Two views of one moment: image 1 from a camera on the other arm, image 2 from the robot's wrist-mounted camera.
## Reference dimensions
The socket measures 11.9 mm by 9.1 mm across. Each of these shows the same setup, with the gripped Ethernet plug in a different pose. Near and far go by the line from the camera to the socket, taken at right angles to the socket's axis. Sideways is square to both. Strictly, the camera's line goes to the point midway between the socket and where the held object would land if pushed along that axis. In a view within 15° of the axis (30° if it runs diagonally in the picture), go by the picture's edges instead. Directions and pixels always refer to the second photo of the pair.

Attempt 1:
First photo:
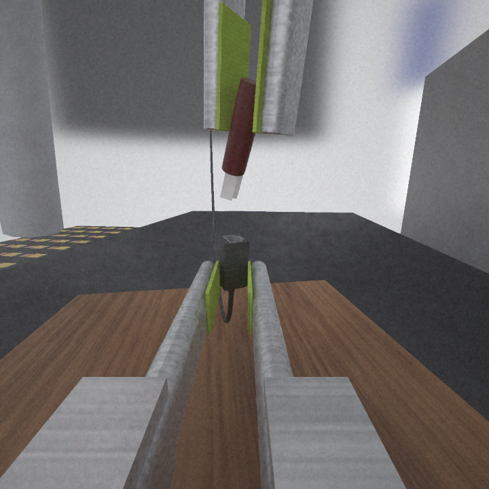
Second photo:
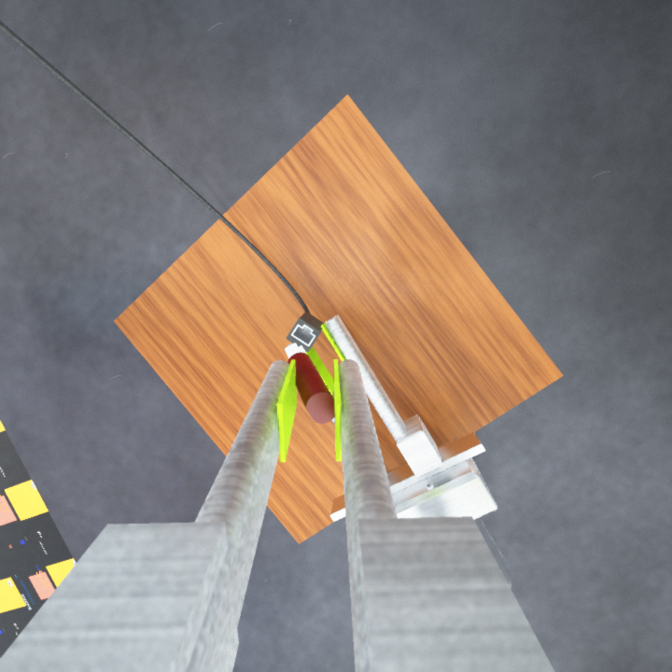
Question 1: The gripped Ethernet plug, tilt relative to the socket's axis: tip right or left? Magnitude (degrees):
21 deg left

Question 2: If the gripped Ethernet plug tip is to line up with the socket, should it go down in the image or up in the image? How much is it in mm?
4 mm up
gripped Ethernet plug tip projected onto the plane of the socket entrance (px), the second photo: (302, 342)

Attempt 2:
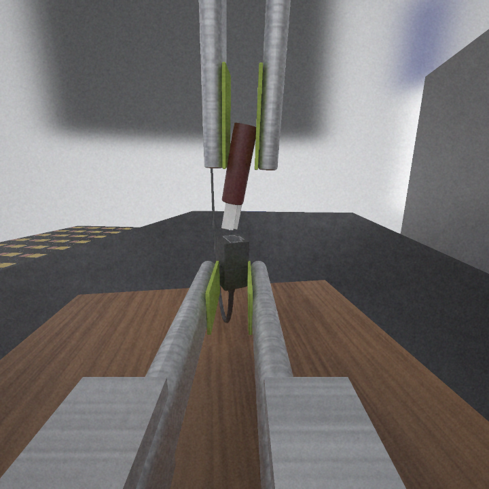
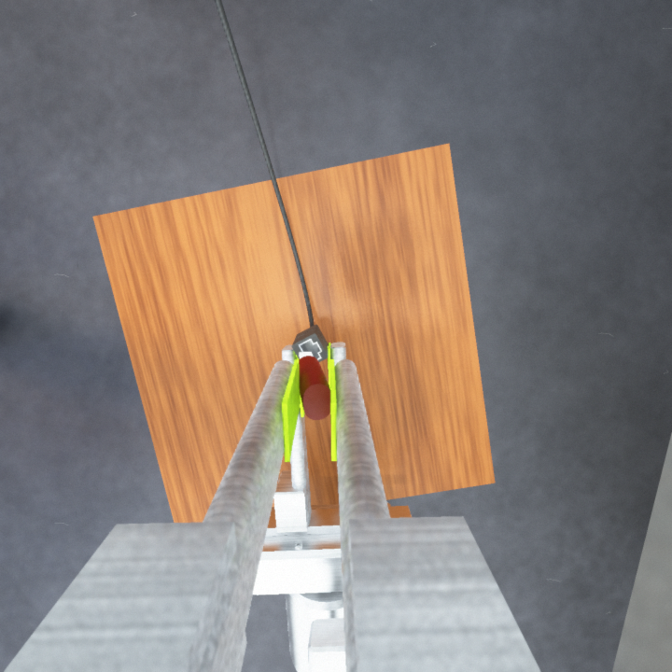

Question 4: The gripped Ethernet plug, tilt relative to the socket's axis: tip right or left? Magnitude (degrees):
9 deg left

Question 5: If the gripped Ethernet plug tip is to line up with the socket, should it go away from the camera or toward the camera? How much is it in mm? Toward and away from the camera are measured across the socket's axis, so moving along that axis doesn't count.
4 mm toward
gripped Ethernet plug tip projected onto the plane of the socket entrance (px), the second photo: (306, 357)

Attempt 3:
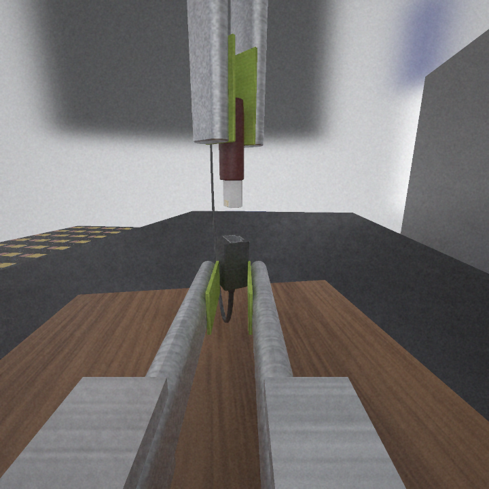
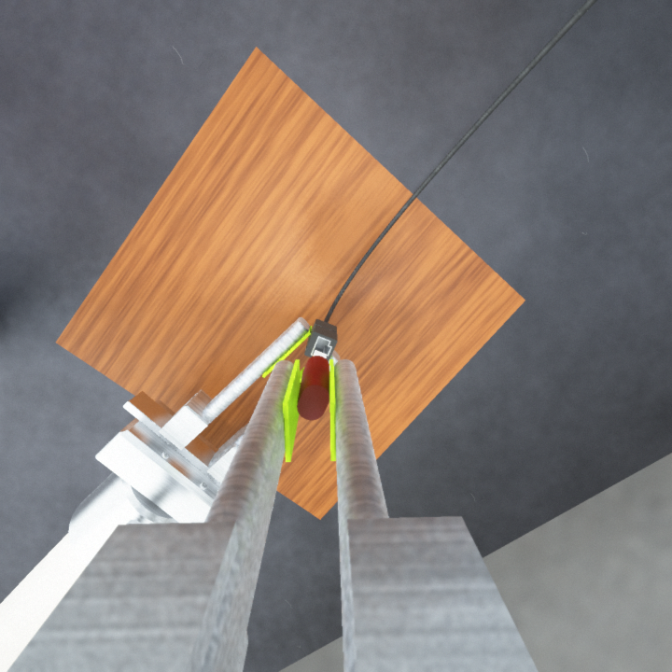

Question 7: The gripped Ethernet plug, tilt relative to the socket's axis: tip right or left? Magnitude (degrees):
1 deg left

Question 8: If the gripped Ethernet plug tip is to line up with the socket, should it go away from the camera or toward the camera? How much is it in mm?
1 mm toward
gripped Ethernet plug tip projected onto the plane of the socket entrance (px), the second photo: (318, 348)

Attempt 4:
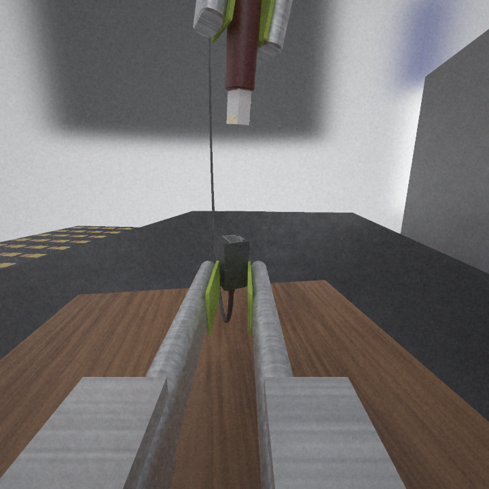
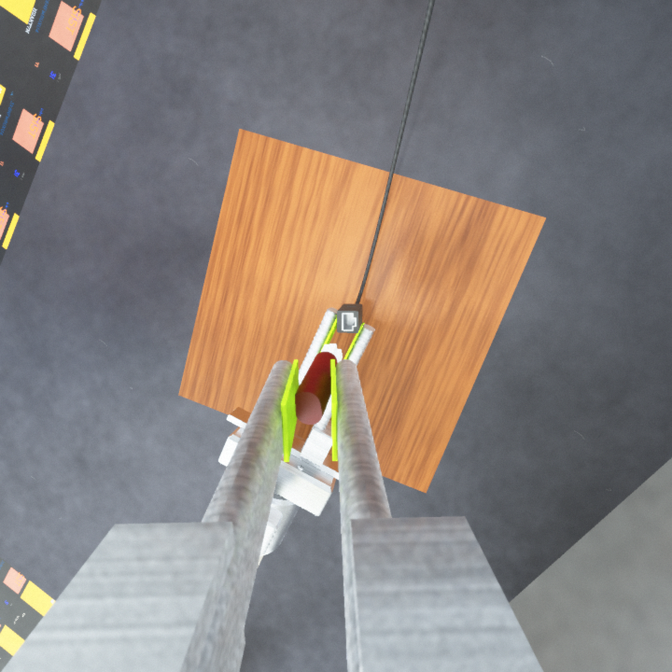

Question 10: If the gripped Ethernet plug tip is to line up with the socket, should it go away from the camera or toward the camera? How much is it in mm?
3 mm toward
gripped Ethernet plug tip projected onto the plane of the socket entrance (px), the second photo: (347, 326)

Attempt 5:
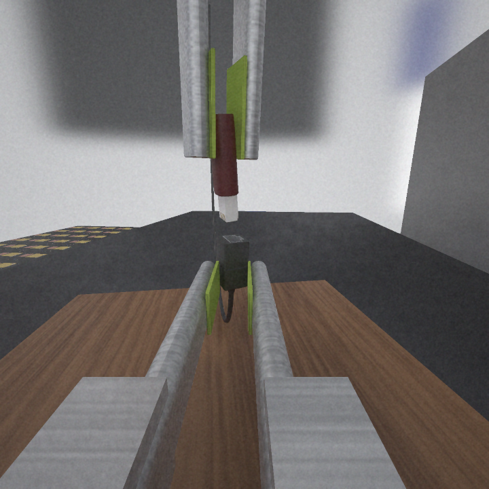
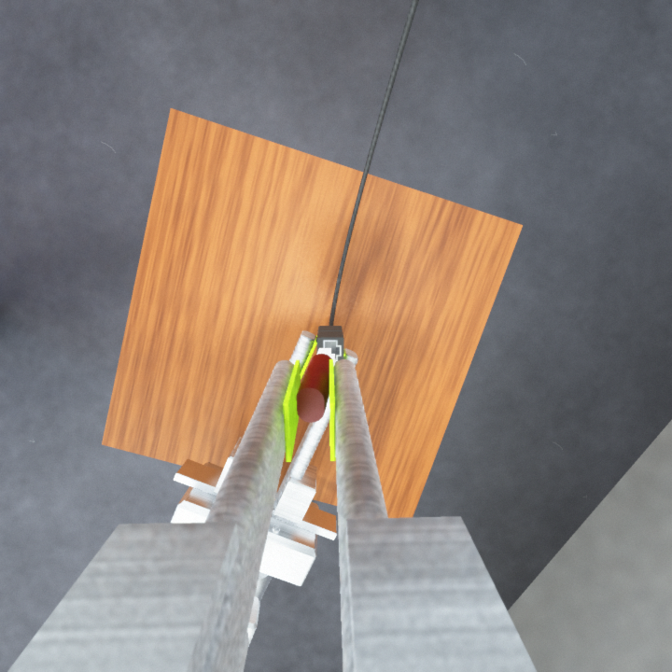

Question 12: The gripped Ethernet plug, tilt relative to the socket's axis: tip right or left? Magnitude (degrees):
6 deg right
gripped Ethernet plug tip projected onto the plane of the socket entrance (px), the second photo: (325, 350)

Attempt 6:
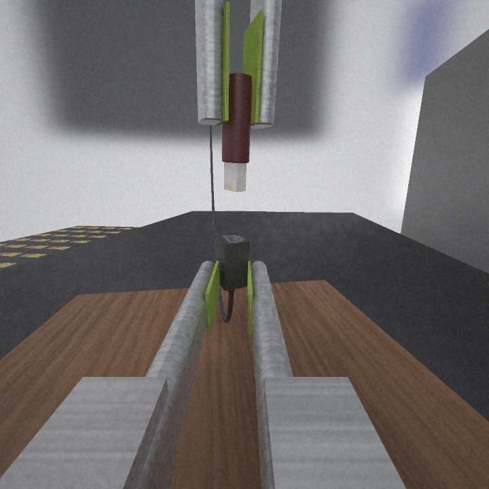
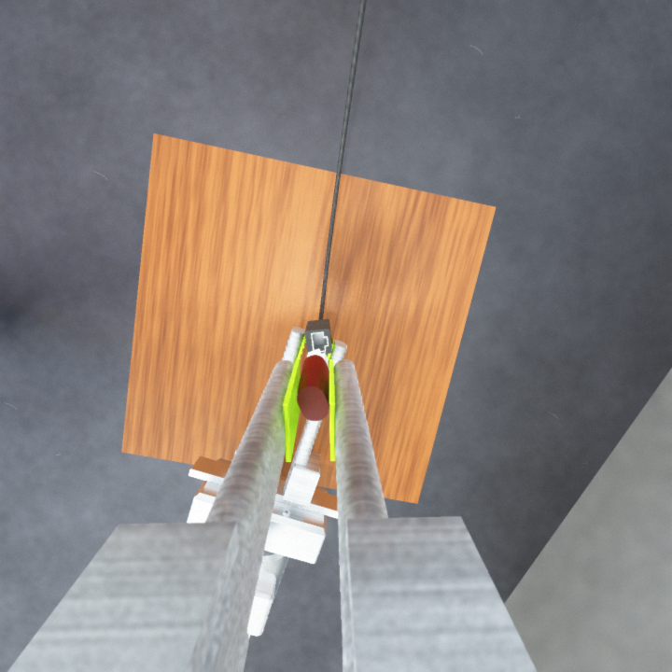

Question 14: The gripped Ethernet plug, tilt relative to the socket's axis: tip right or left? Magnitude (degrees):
0 deg

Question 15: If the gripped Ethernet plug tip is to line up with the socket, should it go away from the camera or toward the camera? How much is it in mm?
2 mm toward
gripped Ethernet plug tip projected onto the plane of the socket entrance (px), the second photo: (318, 344)
